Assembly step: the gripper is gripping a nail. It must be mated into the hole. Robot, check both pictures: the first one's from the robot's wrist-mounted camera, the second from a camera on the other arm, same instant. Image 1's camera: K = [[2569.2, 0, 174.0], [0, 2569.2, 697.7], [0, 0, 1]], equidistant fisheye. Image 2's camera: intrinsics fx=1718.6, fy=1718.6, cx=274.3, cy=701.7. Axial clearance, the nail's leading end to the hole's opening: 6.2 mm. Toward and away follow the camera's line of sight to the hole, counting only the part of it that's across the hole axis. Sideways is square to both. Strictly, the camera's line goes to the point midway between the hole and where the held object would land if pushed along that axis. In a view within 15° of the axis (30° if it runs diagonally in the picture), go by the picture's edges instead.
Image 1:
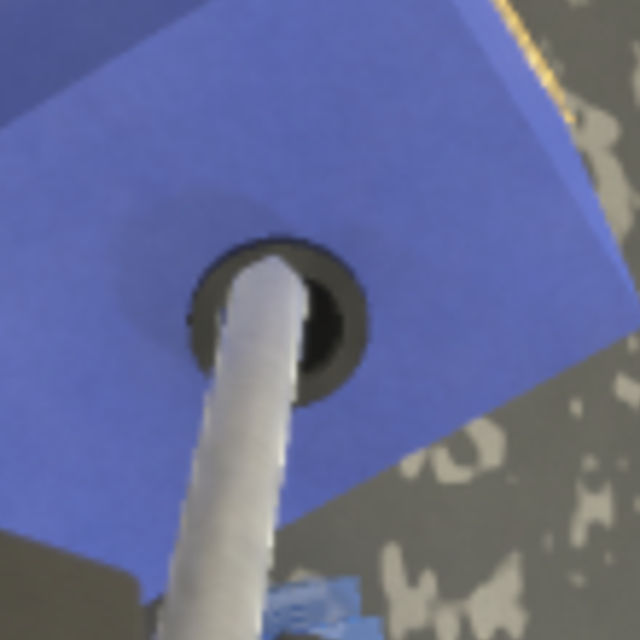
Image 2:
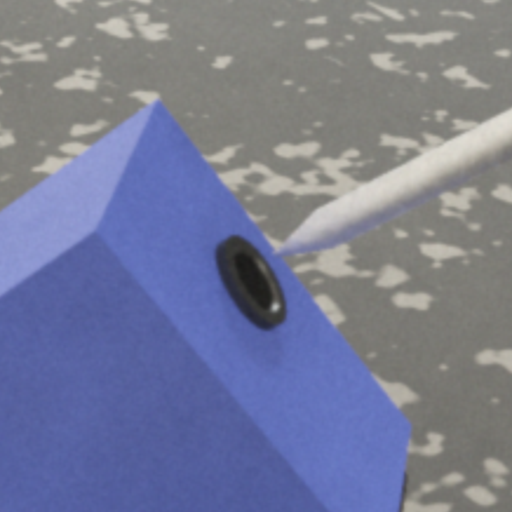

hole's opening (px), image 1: (279, 329)
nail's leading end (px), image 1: (274, 259)
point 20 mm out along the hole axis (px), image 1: (294, 484)
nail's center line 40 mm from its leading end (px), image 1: (217, 583)
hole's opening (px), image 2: (256, 279)
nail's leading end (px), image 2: (275, 254)
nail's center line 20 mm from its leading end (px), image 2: (442, 169)
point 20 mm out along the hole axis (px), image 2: (409, 182)
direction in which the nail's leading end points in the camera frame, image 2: [-0.81, 0.27, 0.52]
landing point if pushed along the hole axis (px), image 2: (228, 284)
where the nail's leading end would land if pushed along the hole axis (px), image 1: (270, 218)
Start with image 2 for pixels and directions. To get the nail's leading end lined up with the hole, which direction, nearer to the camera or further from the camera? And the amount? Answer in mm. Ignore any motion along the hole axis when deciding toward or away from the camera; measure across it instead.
further, 7 mm
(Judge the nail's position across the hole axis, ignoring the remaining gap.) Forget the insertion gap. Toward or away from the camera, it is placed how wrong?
Too much toward the camera
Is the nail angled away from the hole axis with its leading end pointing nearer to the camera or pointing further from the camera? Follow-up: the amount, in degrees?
further, 4°
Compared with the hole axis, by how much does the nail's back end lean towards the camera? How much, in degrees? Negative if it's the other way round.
4
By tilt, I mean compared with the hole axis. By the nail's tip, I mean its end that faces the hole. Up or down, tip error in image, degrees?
Up 5°
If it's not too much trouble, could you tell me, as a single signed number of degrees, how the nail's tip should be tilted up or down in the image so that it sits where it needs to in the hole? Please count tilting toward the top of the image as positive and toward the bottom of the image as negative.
-5°
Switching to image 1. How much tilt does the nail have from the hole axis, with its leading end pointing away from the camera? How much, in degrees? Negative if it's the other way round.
3
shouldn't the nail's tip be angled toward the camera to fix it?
yes
